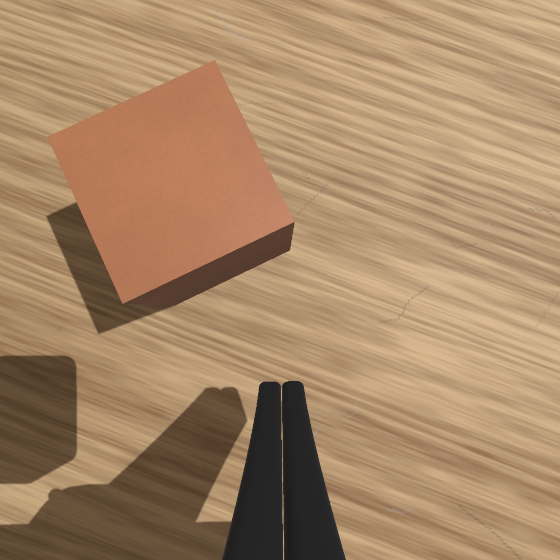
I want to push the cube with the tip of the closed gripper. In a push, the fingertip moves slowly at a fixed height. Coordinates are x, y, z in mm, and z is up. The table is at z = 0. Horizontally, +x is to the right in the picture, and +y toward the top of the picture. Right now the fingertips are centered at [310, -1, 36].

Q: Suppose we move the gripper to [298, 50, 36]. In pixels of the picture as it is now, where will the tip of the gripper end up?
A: [237, 225]

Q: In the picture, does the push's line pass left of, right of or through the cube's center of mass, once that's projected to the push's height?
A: Right of it

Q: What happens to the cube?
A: It slides, and turns counterclockwise by about 15° (seen from above).
